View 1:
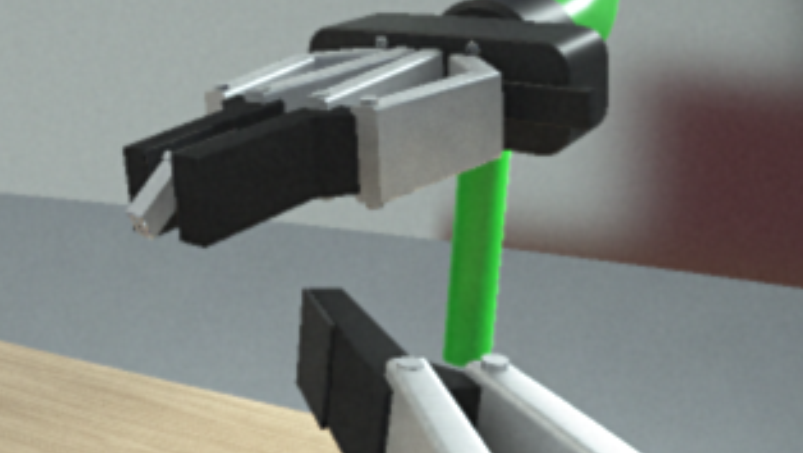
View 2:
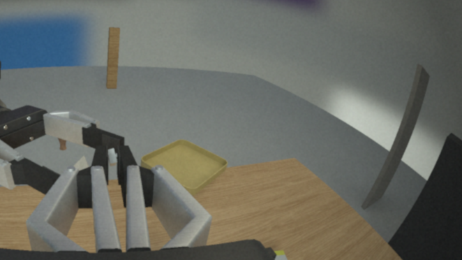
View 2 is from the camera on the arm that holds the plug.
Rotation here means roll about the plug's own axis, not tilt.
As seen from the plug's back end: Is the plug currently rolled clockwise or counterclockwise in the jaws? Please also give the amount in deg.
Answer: 12.9° counterclockwise

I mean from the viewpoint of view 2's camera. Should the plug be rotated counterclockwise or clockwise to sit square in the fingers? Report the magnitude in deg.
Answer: 12.9° clockwise

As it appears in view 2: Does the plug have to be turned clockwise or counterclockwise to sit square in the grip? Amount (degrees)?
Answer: 12.9° clockwise
